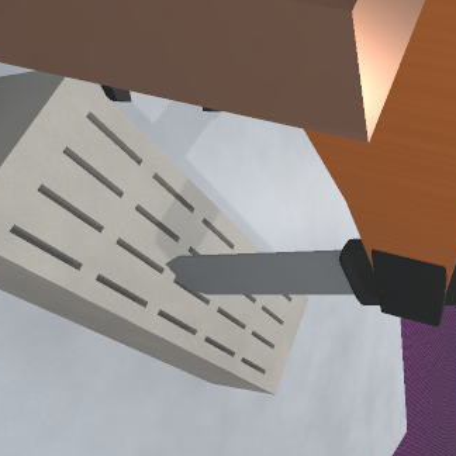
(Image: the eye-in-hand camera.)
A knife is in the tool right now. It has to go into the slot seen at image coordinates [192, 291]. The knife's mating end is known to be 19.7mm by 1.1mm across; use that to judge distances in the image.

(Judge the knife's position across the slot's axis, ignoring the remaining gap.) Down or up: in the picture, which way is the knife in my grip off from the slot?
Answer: up

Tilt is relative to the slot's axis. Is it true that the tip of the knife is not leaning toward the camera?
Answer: No

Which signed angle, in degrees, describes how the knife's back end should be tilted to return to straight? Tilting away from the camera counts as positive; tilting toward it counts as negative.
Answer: -2.5°

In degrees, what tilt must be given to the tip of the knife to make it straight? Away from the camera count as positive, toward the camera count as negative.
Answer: +2.5°

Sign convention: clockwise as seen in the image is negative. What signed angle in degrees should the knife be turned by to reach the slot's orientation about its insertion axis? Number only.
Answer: 14.0

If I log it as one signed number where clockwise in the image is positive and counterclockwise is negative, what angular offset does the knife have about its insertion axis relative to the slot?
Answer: 14.0°

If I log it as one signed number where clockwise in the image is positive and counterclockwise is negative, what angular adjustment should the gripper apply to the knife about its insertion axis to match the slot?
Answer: -14.0°

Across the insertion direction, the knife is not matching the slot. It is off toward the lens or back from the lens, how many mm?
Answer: Toward the lens, 19 mm.

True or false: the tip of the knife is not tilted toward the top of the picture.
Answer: True

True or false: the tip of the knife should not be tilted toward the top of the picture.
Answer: False

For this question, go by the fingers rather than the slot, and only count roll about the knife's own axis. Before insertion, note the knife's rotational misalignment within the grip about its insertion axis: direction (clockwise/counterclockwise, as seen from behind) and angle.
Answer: Clockwise, 14.3°

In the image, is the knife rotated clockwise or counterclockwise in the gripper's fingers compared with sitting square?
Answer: clockwise
